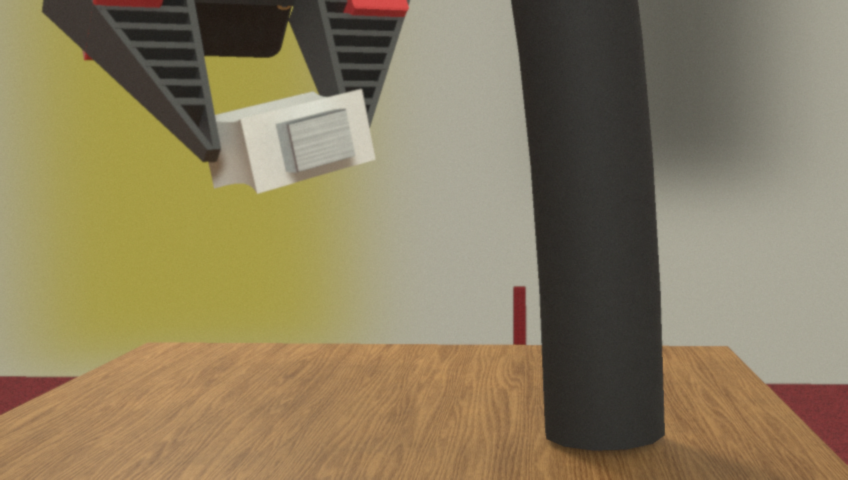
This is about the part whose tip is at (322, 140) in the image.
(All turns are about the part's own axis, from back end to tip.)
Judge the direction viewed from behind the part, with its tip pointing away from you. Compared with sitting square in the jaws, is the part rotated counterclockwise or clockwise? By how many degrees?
clockwise, 12°

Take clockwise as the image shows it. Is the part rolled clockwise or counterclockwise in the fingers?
counterclockwise

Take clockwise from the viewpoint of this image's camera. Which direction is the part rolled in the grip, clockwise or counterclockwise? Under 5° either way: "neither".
counterclockwise

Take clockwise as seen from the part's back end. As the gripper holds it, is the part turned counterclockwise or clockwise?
clockwise
